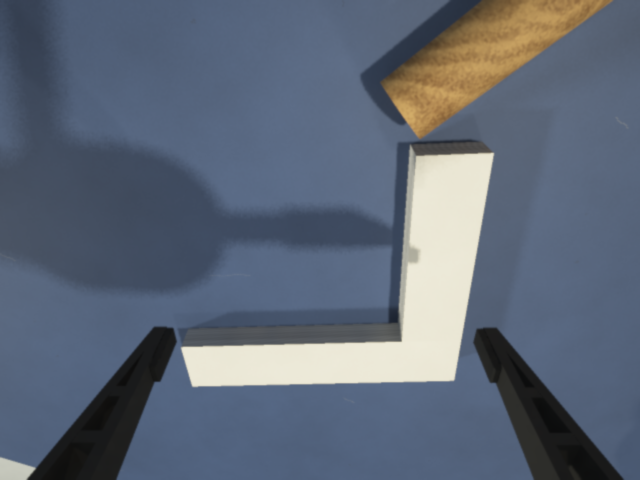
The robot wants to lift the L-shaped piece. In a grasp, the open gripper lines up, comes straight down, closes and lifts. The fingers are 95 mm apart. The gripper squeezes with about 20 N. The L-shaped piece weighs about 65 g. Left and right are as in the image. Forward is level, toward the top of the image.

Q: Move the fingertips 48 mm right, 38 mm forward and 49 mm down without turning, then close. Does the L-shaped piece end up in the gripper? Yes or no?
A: Yes

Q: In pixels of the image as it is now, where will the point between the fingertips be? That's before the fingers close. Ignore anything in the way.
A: [456, 164]
